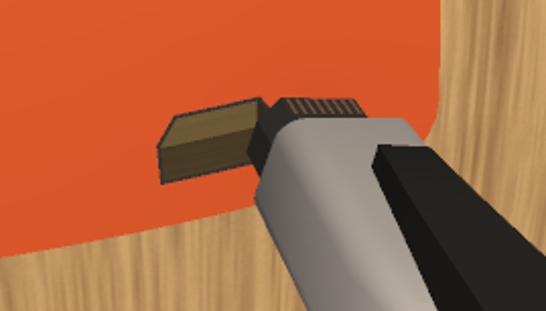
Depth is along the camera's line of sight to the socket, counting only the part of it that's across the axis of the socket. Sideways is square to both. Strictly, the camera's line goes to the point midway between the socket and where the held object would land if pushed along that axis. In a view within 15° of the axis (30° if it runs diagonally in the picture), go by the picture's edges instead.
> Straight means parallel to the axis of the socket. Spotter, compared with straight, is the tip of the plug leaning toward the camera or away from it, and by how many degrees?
Toward the camera, 8°

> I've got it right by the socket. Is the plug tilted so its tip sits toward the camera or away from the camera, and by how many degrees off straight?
Tip toward the camera, 8°

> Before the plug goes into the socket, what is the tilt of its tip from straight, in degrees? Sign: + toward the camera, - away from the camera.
+8°

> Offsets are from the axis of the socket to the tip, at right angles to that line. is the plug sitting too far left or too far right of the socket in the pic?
too far right

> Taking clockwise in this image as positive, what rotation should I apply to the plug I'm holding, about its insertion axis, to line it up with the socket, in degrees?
-17°
